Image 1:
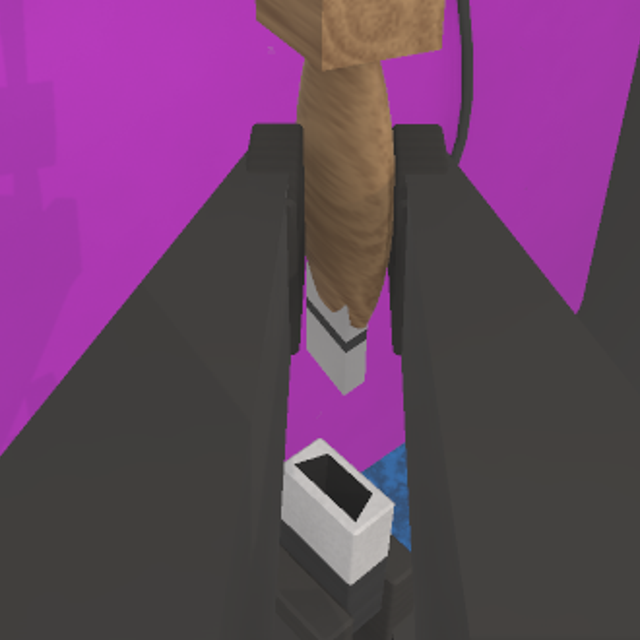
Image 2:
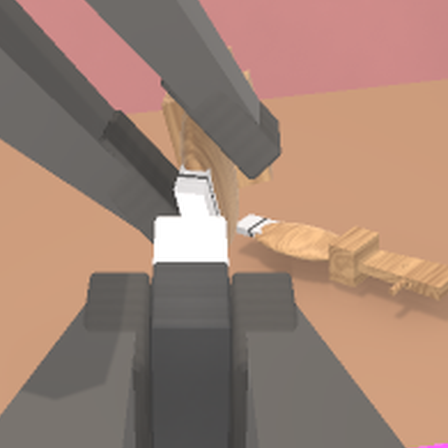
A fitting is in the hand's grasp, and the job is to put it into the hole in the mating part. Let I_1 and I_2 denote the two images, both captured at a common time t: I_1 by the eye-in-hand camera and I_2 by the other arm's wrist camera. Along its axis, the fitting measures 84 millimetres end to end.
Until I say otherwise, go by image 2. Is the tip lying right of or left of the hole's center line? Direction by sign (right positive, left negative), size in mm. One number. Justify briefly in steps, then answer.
Tip at (198, 227), hole at (190, 278)
Gap along the axis ≈ 18.5 mm
Pushed straight in, it lands at (199, 298)
Its miss has a component of 8.6 px right
Scale that way ≈ 9.38 px/mm
Offset = 8.6 / 9.38 = 0.9 mm
So: 0.9
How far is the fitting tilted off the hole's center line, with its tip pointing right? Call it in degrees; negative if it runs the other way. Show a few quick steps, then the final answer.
Tip at (198, 227)
30 mm back along its center line: (212, 164)
If it were straight, that would be at (197, 139)
The difference has a component of 14.9 px right
At about 7.09 px/mm, that's 14.9 / 7.09 = 2.1 mm
Its rear end leans asin(2.1 / 30) = 4° that way, so its tip points left
So: -4
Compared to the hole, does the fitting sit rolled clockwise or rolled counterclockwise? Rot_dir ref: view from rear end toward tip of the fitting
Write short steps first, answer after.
Across its tip, its midline runs from (185, 230) to (211, 224)
Matched to the hole, that would run from (185, 226) to (212, 227)
So it's rolled about 16° clockwise
So: clockwise
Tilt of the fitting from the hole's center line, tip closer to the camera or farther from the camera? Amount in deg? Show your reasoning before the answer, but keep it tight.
Tip at (198, 227)
30 mm back along its center line: (212, 164)
If it were straight, that would be at (197, 139)
The difference has a component of 24.0 px farther from the camera
At about 6.76 px/mm, that's 24.0 / 6.76 = 3.6 mm
Its rear end leans asin(3.6 / 30) = 7° that way, so its tip points closer to the camera
So: 7 deg closer
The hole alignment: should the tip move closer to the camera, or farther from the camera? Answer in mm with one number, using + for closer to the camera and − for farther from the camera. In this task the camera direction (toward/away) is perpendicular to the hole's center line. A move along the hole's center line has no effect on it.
2.4
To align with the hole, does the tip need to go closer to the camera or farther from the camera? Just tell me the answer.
closer
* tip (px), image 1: (337, 368)
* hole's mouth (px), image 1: (337, 482)
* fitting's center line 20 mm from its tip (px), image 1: (340, 226)
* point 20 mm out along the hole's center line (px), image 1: (345, 375)
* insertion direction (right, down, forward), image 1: [-0.06, 0.81, 0.59]
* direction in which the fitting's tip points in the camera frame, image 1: [-0.03, 0.88, 0.47]
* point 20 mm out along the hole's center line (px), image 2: (190, 203)
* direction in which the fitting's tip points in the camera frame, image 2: [-0.07, 0.42, -0.91]
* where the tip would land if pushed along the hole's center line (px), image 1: (329, 467)
